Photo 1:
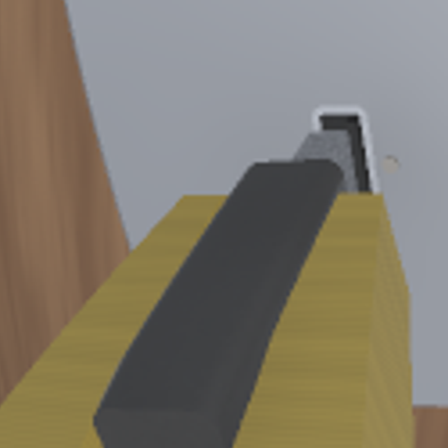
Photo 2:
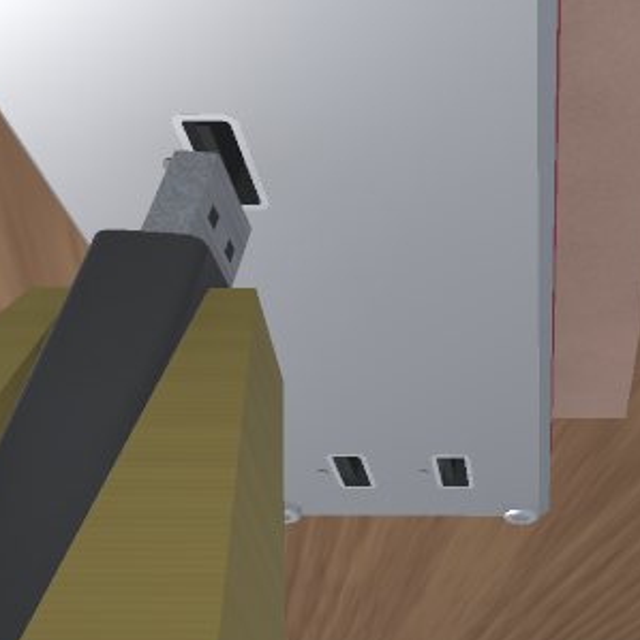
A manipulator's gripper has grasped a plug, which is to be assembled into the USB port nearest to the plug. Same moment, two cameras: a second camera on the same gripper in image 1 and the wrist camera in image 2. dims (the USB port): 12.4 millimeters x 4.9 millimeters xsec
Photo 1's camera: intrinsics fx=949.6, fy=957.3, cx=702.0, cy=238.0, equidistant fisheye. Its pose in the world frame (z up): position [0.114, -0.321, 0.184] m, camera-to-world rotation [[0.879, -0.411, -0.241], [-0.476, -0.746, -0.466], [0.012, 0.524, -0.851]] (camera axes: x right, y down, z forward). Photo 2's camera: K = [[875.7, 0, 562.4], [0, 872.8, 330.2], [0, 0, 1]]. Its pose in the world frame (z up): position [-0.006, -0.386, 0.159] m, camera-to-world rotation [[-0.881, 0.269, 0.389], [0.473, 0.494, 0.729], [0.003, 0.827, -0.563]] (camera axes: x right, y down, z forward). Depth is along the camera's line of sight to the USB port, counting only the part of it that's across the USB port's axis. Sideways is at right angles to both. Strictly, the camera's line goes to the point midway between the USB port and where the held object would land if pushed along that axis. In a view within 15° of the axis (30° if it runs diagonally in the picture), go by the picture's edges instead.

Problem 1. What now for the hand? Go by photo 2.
Tilt the plug's rear end 3.1° right and 2.9° toward the camera, pivoting on its tip. Then slide it straight in.
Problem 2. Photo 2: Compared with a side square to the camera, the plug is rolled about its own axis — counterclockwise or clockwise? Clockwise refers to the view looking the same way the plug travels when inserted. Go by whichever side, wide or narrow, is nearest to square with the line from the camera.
counterclockwise
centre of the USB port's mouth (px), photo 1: [347, 164]
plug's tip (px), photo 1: [337, 179]
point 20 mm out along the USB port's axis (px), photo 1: [286, 261]
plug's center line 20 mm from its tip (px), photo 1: [285, 279]
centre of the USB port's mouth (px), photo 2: [223, 164]
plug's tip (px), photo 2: [215, 190]
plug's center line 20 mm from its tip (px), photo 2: [153, 353]
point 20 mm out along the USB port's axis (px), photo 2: [177, 317]
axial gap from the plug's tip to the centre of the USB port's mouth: 4 mm
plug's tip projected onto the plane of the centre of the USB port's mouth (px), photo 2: [223, 165]
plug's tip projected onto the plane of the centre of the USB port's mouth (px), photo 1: [347, 163]
